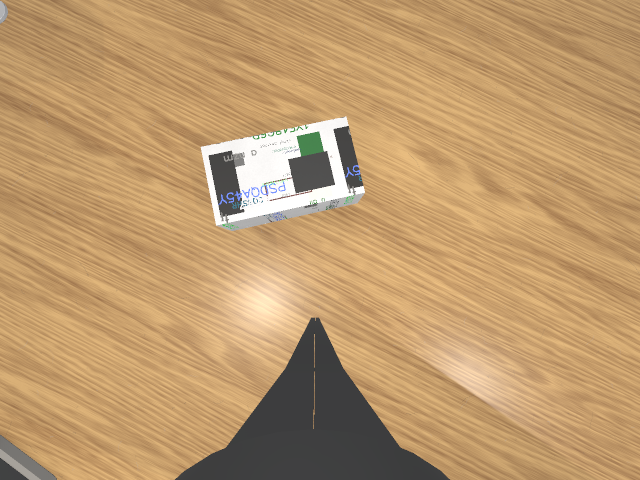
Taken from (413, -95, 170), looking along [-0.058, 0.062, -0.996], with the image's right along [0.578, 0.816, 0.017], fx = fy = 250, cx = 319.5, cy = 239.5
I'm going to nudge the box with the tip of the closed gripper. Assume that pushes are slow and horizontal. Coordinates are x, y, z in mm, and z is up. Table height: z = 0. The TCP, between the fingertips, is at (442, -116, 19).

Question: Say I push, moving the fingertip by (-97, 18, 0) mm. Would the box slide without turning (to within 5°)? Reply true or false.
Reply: false

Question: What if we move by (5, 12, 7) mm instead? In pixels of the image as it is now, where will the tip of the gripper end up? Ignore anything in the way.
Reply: (337, 319)
